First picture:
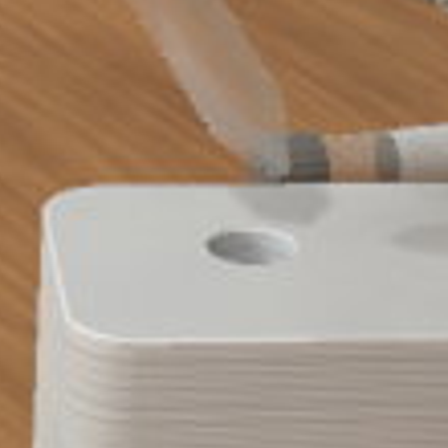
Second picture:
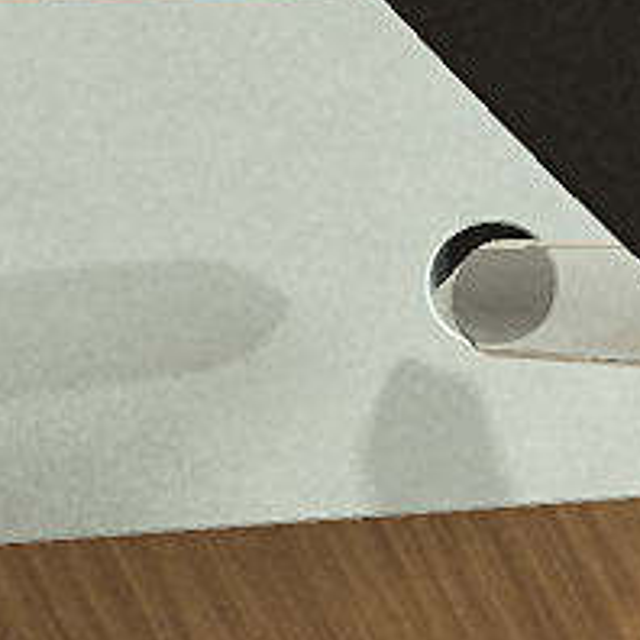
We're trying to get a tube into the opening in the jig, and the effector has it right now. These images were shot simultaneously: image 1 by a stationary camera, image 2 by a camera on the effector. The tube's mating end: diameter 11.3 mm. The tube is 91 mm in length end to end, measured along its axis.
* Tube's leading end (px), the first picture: (282,170)
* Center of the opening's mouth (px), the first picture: (252,245)
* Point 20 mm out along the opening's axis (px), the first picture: (259,113)
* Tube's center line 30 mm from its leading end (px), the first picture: (176,2)
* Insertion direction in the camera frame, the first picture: [-0.06, 0.97, 0.24]
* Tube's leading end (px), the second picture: (449,296)
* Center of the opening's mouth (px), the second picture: (492,284)
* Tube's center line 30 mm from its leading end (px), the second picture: (624,304)
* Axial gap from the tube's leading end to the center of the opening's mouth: 11.4 mm
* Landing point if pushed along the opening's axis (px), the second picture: (454,288)
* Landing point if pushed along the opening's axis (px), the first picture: (277,244)
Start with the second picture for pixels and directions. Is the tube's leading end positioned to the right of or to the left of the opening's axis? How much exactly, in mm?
Left, 3.7 mm
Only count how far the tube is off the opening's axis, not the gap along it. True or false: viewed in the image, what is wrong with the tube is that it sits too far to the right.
False
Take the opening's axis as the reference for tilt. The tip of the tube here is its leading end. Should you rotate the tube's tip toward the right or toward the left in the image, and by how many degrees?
Toward the right, 33°
